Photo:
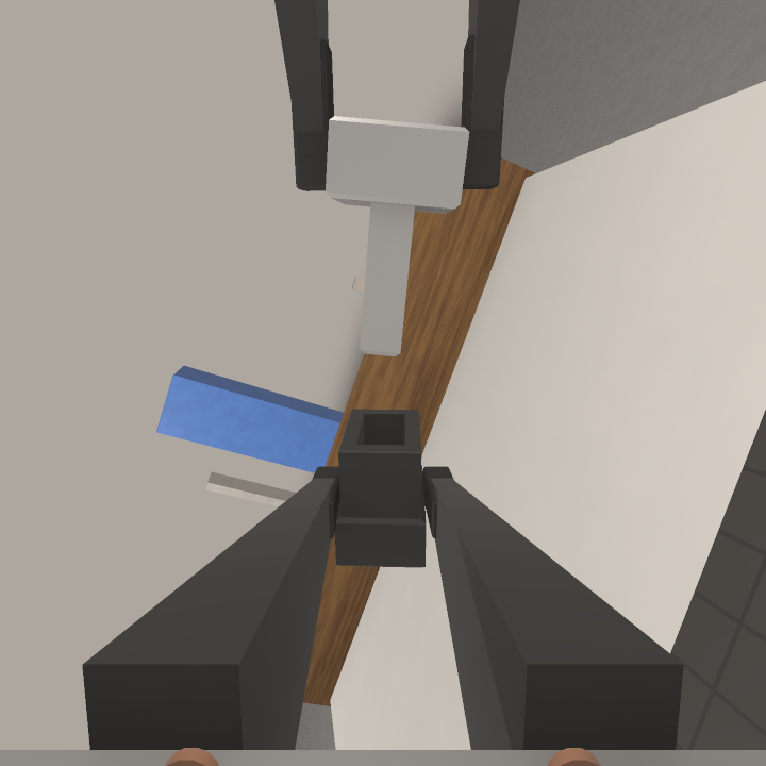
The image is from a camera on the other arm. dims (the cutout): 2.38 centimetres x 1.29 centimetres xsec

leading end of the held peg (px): (381, 347)
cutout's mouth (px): (382, 428)
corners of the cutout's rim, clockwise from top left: (363, 413), (404, 413), (404, 445), (356, 444)
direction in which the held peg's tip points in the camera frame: [-0.09, 0.95, 0.29]
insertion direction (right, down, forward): [0.01, 0.96, 0.29]
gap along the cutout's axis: 25 mm
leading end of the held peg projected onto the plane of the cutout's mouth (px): (382, 435)
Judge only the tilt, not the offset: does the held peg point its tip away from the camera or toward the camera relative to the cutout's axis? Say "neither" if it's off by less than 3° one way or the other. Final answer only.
neither
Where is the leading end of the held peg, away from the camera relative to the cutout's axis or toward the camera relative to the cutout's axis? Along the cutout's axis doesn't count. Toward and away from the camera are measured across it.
toward
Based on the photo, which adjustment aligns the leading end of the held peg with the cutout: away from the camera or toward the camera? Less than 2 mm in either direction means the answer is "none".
away
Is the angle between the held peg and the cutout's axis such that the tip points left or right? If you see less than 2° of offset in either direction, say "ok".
left
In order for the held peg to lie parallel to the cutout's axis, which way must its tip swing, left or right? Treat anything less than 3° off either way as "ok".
right
